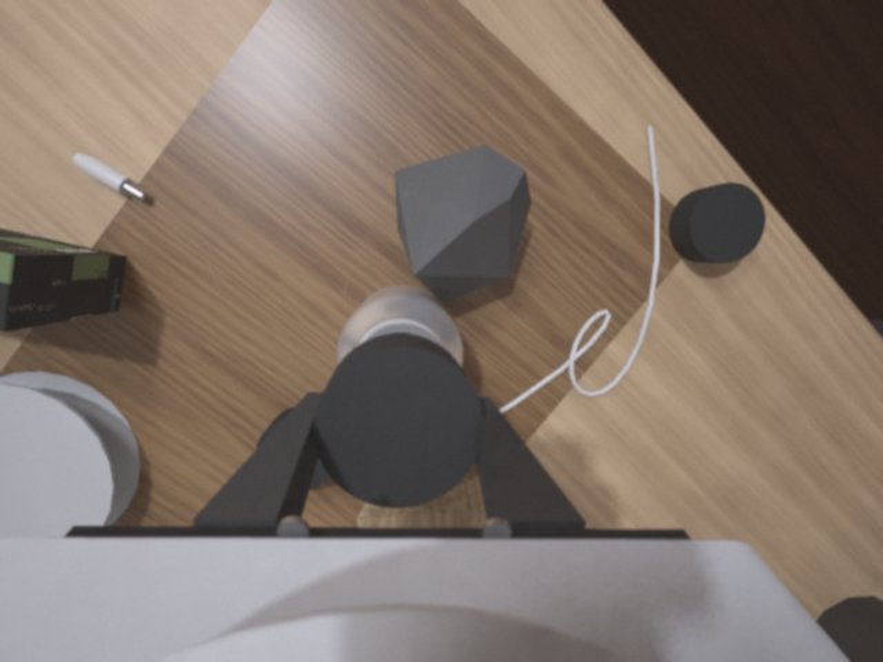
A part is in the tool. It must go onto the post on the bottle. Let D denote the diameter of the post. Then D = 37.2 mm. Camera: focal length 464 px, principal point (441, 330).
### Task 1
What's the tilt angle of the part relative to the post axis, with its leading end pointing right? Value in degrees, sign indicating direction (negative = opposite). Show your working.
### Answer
Leading end at (399, 403)
20 mm back along its center line: (400, 428)
If it were straight, that would be at (398, 428)
The difference has a component of 1.5 px right
At about 3.95 px/mm, that's 1.5 / 3.95 = 0.4 mm
Its rear end leans asin(0.4 / 20) = 1° that way, so its leading end points left
Answer: -1
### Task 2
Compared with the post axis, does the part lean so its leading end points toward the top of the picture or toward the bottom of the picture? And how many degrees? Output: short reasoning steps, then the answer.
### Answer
Leading end at (399, 403)
20 mm back along its center line: (400, 428)
If it were straight, that would be at (398, 428)
The difference has a component of 0.2 px toward the bottom of the picture
At about 3.76 px/mm, that's 0.2 / 3.76 = 0.1 mm
Its rear end leans asin(0.1 / 20) = 0° that way
Answer: 0°
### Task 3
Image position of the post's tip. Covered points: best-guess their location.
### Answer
(400, 371)
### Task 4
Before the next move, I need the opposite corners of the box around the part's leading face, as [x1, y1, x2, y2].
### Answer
[325, 332, 470, 471]
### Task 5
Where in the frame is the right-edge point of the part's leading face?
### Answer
(470, 401)
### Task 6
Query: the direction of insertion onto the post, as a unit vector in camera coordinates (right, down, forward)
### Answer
[-0.08, -0.15, 0.98]
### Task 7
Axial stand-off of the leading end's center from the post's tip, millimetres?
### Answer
Hard to tell from nearly end-on: probably 27 to 46 mm. A side view would help.
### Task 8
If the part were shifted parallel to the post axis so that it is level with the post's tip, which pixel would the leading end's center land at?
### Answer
(400, 371)
